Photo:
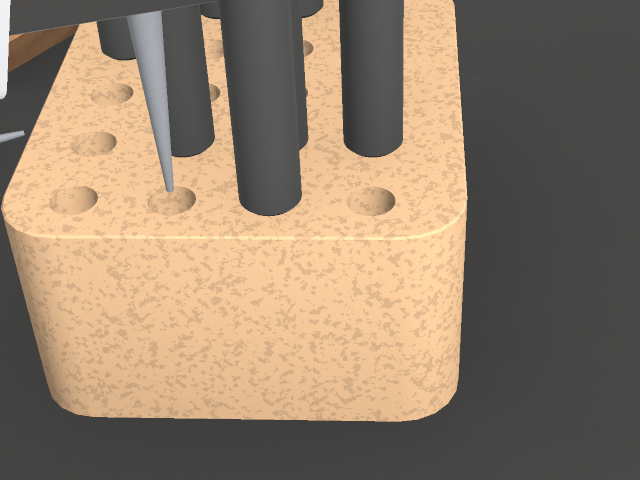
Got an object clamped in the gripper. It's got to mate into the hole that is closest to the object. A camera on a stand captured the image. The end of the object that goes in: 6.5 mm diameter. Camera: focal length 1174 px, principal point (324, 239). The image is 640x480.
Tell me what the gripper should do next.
It's lined up and straight, so slide it straight in.
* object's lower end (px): (170, 189)
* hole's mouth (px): (171, 200)
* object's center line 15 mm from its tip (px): (159, 115)
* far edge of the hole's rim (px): (169, 186)
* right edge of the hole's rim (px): (195, 197)
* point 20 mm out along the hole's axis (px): (156, 101)
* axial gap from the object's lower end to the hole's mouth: 2.3 mm
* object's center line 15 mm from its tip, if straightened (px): (159, 115)
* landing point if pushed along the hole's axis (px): (171, 200)
